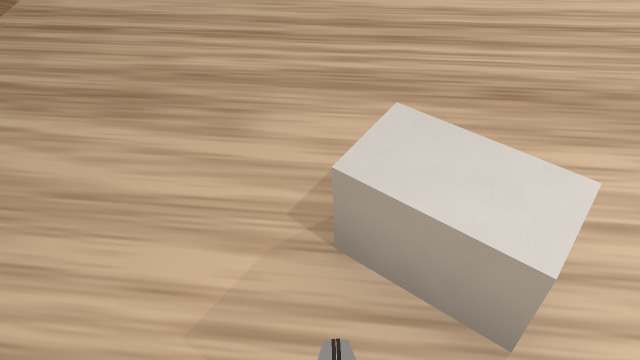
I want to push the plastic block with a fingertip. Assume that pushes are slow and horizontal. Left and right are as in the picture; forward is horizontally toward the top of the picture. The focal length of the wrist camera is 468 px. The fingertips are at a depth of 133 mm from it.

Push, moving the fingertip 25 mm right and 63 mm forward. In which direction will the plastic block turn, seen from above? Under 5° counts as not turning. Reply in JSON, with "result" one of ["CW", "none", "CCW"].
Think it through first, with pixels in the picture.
The push goes from (336, 347) to (400, 180).
In the picture, it goes mostly up.
The center of mass is at (450, 219). Projected to the push's height, it's at (459, 184).
The push's line passes left of the center of mass.
Pushing up, left of the center of mass, turns it clockwise.
Answer: {"result": "CW"}
